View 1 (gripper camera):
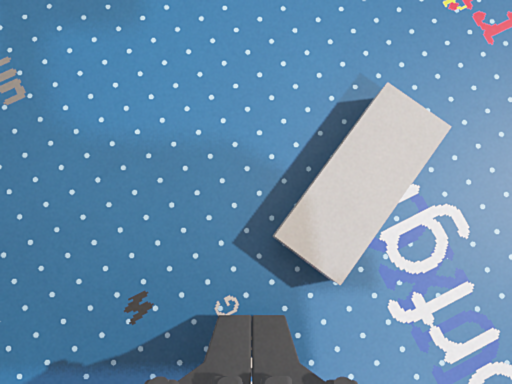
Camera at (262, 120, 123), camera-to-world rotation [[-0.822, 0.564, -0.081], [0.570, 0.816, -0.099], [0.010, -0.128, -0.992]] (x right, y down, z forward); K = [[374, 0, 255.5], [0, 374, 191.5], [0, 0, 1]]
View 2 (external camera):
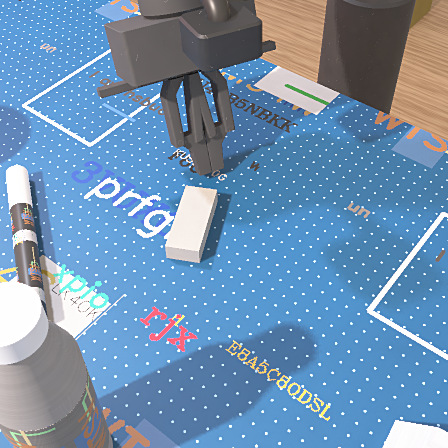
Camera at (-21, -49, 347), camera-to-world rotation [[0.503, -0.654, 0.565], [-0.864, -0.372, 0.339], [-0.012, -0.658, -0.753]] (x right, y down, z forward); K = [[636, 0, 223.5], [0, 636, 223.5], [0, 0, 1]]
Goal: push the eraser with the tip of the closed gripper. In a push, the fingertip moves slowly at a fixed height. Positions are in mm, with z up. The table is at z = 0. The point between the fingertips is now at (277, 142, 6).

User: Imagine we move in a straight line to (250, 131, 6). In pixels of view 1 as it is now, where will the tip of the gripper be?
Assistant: (303, 246)

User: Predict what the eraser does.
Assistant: It slides along with almost no turn.
